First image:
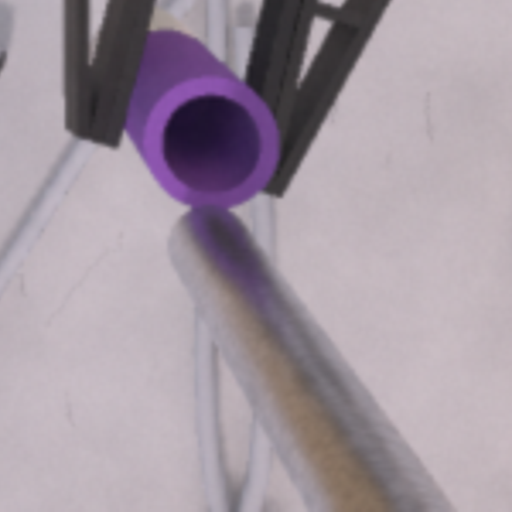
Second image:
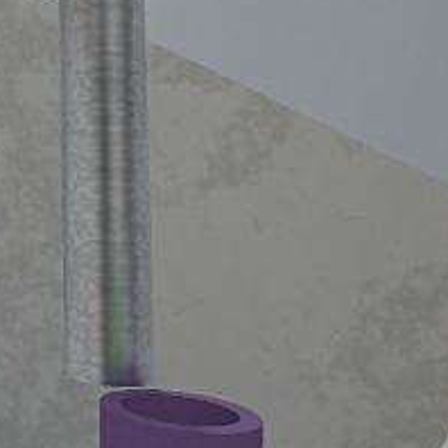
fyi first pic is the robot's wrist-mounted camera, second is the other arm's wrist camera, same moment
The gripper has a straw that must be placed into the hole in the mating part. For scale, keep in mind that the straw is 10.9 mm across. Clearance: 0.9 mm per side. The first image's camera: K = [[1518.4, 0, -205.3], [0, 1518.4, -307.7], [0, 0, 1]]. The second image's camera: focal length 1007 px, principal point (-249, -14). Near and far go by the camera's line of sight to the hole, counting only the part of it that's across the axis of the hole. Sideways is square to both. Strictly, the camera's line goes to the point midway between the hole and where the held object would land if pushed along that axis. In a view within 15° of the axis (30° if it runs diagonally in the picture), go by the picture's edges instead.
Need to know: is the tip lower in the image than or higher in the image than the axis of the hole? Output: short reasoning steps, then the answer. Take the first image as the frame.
Tip at (210, 247), hole at (211, 143)
Gap along the axis ≈ 0.4 mm
Pushed straight in, it lands at (209, 246)
Its miss has a component of 102.5 px toward the bottom of the picture
Scale that way ≈ 7.77 px/mm
Offset = 102.5 / 7.77 = 13.2 mm
=> lower

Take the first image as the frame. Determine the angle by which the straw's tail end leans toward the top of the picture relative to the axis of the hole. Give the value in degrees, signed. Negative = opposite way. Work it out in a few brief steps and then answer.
Tip at (210, 247)
50 mm back along its center line: (326, 428)
If it were straight, that would be at (324, 424)
The difference has a component of 3.9 px toward the bottom of the picture
At about 10.49 px/mm, that's 3.9 / 10.49 = 0.4 mm
Its tail end leans asin(0.4 / 50) = 0° that way
=> 0
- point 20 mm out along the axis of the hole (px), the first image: (249, 190)
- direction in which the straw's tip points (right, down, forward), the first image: [0.05, 0.02, 1.00]
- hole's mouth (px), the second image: (178, 409)
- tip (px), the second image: (109, 376)
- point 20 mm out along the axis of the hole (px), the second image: (174, 231)
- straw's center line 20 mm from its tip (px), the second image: (106, 216)
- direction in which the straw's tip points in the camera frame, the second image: [-0.02, 0.99, -0.13]
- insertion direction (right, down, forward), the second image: [-0.03, 0.99, -0.13]
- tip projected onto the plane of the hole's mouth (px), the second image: (109, 379)
